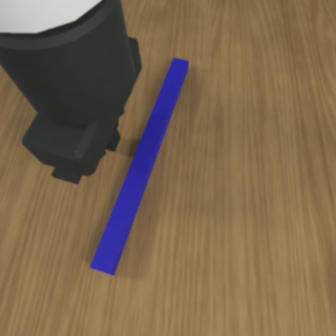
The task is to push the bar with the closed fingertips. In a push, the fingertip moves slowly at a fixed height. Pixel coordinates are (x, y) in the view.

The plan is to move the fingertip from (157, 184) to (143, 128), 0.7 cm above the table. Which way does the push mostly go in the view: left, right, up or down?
up

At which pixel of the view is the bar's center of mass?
(148, 149)

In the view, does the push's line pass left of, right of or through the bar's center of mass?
Through it

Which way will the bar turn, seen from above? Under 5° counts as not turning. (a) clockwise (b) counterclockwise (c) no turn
c
